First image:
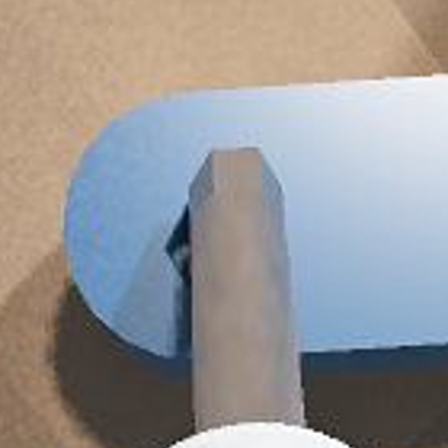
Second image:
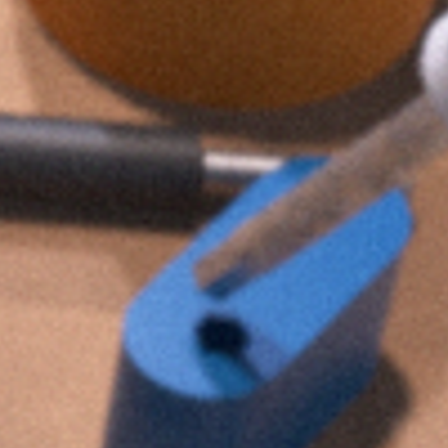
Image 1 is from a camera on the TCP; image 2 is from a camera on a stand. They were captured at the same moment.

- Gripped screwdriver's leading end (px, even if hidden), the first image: [235, 184]
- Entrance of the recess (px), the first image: [213, 246]
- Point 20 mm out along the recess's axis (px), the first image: [207, 215]
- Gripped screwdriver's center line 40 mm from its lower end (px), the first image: [248, 403]
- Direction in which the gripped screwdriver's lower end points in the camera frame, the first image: [-0.03, -0.53, 0.84]
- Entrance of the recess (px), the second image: [221, 335]
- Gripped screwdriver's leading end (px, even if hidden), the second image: [213, 278]
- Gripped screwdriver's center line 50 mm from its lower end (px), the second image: [431, 127]
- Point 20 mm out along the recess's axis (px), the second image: [244, 230]
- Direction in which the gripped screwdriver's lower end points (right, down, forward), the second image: [-0.33, 0.37, 0.87]
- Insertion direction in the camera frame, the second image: [0.02, 0.67, 0.74]
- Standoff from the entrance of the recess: 0.0065 m
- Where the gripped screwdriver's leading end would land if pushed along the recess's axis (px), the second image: [206, 311]
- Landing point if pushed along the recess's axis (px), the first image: [236, 195]

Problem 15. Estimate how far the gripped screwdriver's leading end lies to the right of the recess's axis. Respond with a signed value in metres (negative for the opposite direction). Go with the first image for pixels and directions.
0.0018

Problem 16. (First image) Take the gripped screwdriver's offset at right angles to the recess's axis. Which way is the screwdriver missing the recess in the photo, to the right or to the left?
It's missing it to the right.

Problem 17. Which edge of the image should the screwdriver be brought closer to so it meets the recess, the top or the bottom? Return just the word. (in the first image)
bottom

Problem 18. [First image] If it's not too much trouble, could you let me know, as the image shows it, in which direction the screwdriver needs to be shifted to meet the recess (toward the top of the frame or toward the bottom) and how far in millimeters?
Toward the bottom of the frame, 4.0 mm

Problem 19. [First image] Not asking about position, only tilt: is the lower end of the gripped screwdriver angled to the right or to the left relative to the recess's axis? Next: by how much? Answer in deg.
Left, 2.0 degrees

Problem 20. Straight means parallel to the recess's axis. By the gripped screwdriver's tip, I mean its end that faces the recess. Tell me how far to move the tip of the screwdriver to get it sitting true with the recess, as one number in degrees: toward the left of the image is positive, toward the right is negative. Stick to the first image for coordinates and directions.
-2.0°

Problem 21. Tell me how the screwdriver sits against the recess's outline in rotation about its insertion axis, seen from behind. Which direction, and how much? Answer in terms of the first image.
Clockwise, 3.8 degrees

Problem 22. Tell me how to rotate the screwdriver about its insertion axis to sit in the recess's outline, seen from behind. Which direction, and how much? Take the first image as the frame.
Counterclockwise, 3.8 degrees

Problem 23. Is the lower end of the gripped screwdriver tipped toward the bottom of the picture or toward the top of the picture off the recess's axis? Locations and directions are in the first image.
Up

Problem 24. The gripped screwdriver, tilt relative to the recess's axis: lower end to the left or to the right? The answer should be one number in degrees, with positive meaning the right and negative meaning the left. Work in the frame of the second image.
-25.0

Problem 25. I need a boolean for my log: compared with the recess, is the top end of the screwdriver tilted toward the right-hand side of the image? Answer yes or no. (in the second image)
yes

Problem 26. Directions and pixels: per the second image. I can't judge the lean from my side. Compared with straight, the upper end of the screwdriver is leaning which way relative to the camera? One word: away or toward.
toward

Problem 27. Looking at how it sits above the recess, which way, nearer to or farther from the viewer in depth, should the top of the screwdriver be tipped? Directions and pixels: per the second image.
Away from the viewer
